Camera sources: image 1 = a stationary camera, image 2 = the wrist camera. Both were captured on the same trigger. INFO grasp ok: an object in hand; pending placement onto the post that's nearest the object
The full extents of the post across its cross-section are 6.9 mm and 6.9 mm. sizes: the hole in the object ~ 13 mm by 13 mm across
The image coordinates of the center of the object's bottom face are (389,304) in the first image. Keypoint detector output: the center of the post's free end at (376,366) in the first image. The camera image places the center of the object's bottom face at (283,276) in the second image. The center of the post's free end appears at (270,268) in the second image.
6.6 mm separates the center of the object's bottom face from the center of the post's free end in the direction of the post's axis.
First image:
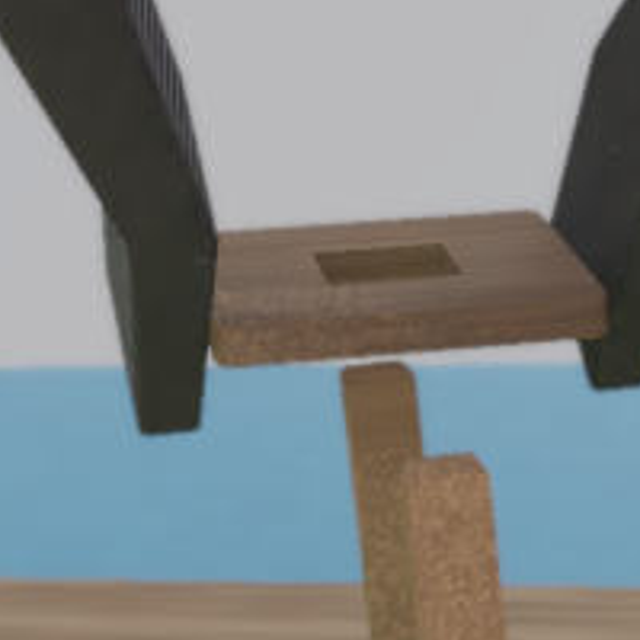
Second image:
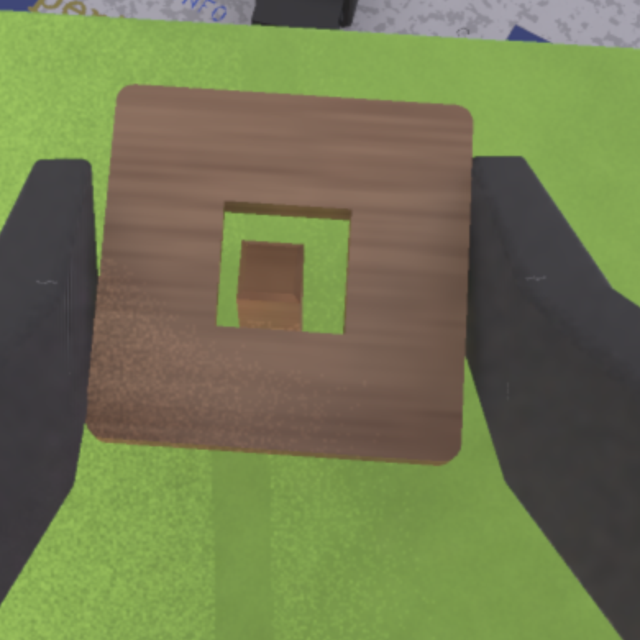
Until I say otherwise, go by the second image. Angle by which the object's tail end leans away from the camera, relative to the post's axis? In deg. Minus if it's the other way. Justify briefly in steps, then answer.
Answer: Lower end at (283,276)
10 mm back along its center line: (285,251)
If it were straight, that would be at (282,240)
The difference has a component of 10.5 px towards the camera
At about 9.64 px/mm, that's 10.5 / 9.64 = 1.1 mm
Its tail end leans asin(1.1 / 10) = 6° that way, so its lower end points away from the camera
Final answer: -6
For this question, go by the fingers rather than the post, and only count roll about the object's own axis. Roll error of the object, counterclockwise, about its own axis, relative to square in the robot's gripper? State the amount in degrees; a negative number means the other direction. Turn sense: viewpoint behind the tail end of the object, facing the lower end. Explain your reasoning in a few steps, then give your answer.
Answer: Across its lower end, its midline runs from (105,264) to (461,288)
Square in the fingers, that would run from (104,278) to (461,274)
So it's rolled about 5° clockwise
Final answer: -5
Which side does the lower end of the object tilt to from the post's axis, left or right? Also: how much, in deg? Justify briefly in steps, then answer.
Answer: Lower end at (283,276)
10 mm back along its center line: (285,251)
If it were straight, that would be at (282,240)
The difference has a component of 2.3 px right
At about 10.36 px/mm, that's 2.3 / 10.36 = 0.2 mm
Its tail end leans asin(0.2 / 10) = 1° that way, so its lower end points left
Final answer: Left, 1 deg
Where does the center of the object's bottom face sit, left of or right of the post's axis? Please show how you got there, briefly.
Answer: Lower end at (283,276), post at (270,268)
Gap along the axis ≈ 6.6 mm
Pushed straight on, it lands at (283,298)
Its miss has a component of 12.1 px right
Scale that way ≈ 9.23 px/mm
Offset = 12.1 / 9.23 = 1.3 mm
Final answer: Right
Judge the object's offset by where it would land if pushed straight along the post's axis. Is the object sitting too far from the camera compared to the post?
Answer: No
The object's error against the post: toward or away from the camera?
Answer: Toward
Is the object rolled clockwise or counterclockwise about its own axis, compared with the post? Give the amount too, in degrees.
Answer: Counterclockwise, 1 deg
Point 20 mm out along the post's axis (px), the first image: (353,167)
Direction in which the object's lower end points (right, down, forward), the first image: [0.00, 0.93, 0.36]
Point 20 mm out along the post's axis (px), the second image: (267,194)
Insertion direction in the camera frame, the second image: [0.03, 0.33, 0.94]
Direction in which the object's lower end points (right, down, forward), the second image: [0.00, 0.22, 0.98]
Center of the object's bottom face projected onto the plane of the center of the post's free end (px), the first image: (396,370)
